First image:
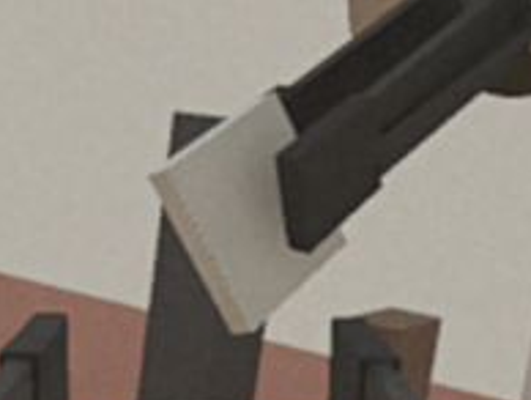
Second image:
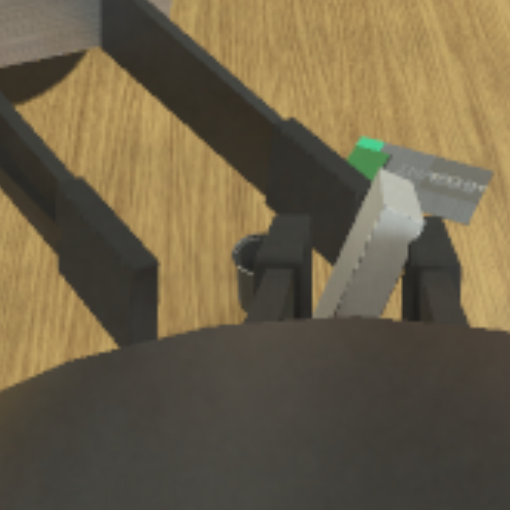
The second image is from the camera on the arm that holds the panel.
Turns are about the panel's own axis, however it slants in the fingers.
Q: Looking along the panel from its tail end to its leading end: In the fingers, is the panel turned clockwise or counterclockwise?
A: clockwise
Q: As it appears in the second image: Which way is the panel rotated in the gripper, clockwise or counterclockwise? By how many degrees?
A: 23 degrees clockwise
